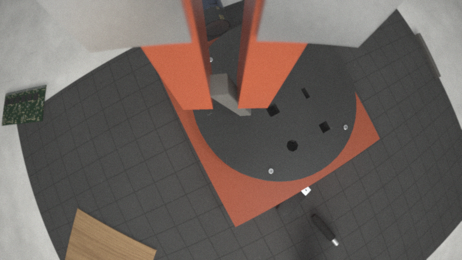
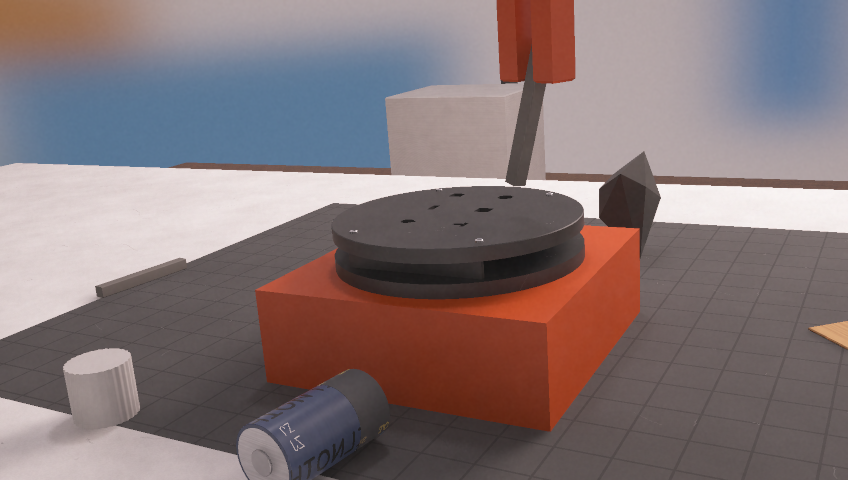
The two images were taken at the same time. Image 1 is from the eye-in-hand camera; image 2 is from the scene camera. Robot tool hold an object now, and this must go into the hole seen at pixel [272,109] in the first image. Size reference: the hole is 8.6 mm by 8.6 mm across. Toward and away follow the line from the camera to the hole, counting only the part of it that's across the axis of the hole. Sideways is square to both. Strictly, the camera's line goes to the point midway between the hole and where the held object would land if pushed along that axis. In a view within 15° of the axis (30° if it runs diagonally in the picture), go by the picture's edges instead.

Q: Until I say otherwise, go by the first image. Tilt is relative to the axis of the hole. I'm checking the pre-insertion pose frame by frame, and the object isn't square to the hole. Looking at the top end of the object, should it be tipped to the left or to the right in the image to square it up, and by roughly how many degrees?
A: To the right, about 8°
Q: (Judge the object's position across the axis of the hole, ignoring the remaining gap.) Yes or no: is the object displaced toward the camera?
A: Yes
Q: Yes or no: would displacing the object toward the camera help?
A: No
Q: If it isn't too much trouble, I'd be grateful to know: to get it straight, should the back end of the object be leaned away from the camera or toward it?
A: Away
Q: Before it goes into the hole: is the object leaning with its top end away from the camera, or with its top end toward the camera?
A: toward
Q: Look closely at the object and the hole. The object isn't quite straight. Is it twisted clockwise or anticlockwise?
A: clockwise
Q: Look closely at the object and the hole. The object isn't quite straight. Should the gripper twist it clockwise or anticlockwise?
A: anticlockwise
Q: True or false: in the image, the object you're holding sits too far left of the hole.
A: True
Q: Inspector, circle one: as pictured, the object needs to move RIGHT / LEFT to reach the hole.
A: Right
